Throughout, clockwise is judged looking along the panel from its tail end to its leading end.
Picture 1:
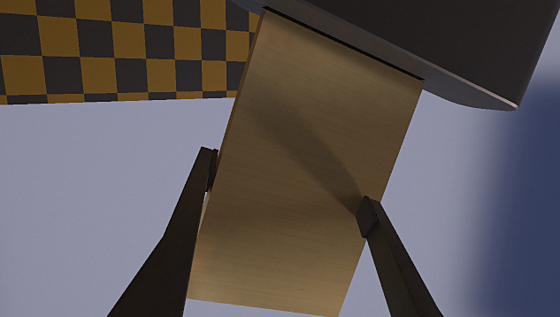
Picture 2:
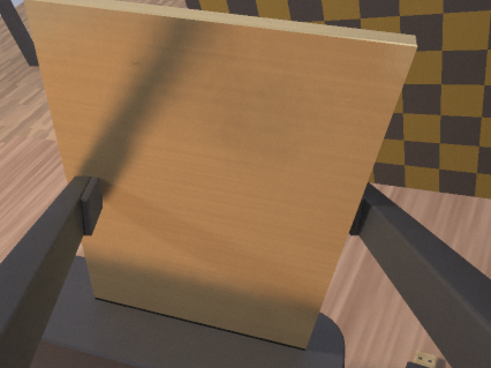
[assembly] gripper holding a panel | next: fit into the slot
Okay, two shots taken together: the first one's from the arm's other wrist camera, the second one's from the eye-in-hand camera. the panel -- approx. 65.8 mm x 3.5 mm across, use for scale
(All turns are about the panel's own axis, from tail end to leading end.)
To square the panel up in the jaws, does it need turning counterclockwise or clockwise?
counterclockwise
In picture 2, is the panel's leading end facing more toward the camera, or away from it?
away
